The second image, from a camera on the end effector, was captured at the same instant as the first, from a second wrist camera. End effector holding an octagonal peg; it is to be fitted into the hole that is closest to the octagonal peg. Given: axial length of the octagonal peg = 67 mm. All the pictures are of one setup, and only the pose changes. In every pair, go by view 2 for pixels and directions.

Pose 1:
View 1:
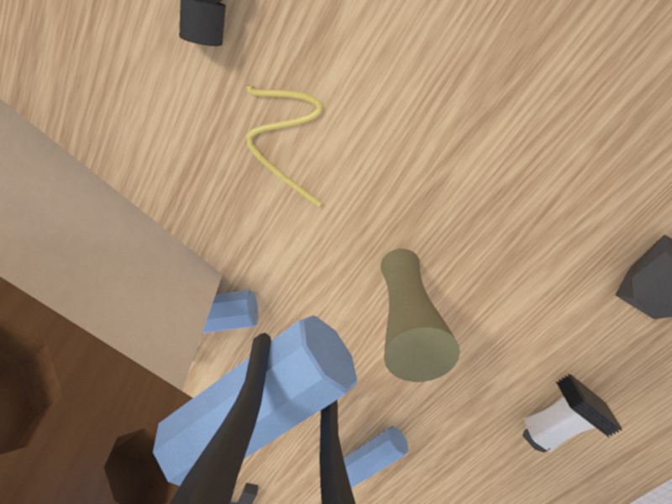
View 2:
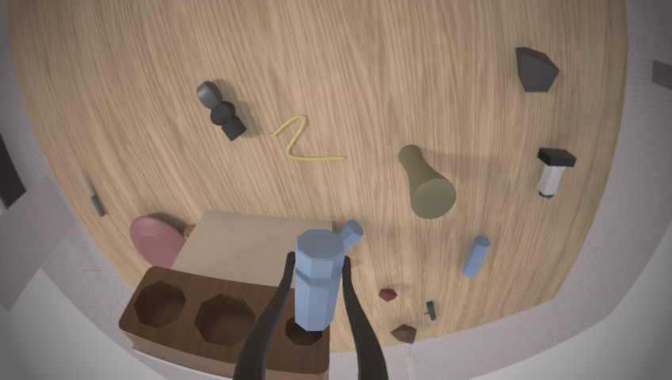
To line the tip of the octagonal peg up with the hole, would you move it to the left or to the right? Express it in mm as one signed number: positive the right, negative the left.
-6.2
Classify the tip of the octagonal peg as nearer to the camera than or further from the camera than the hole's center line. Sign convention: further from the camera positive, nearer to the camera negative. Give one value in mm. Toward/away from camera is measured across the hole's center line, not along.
3.6
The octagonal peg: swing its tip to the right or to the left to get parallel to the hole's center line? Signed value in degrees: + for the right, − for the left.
1
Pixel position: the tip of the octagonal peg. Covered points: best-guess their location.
(313, 316)
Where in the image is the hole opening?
(304, 328)
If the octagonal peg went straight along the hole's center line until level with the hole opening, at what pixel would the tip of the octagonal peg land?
(313, 325)
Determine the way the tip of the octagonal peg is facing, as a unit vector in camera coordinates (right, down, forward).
[-0.11, 0.87, 0.48]

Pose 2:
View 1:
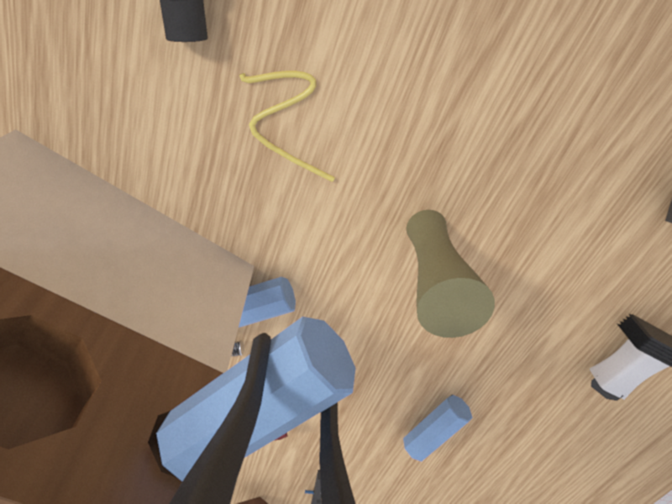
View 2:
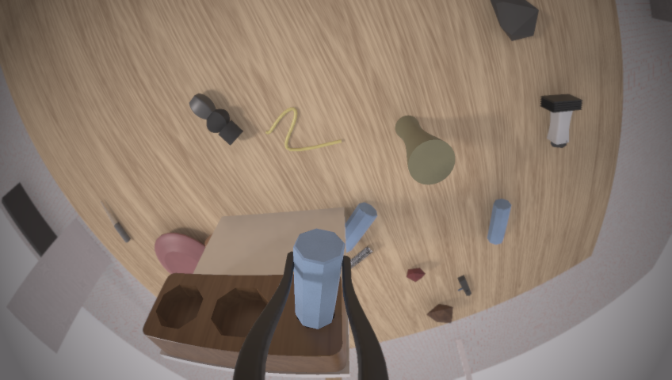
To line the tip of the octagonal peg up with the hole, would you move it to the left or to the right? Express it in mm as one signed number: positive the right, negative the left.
0.8
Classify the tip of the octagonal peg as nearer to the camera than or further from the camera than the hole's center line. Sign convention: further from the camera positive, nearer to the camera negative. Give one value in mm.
-2.6
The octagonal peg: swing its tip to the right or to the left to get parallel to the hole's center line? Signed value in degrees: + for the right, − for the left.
11
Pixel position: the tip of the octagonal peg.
(315, 313)
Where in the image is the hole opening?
(315, 311)
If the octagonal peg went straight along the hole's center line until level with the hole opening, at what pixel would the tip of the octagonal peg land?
(315, 314)
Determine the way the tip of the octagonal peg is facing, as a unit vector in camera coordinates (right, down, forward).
[-0.10, 0.85, 0.53]

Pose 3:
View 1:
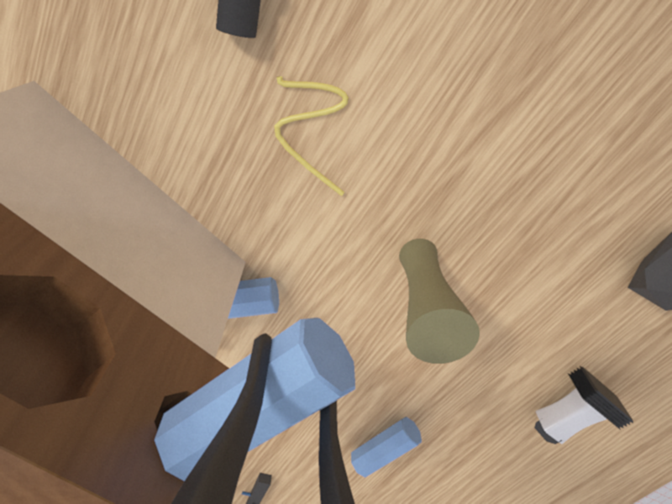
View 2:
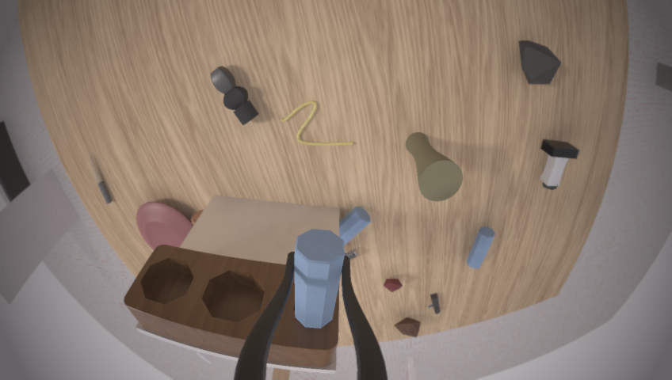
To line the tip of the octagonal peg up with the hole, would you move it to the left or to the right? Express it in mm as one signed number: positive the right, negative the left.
-0.9
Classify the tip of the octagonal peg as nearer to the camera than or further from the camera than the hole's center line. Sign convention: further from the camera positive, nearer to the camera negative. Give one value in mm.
-6.8
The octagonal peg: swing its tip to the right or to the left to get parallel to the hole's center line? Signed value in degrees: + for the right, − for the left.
1
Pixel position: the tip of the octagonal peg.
(313, 313)
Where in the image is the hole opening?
(313, 305)
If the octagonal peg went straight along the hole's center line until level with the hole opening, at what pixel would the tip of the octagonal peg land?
(313, 313)
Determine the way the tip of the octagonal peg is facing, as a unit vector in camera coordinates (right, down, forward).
[-0.11, 0.84, 0.52]
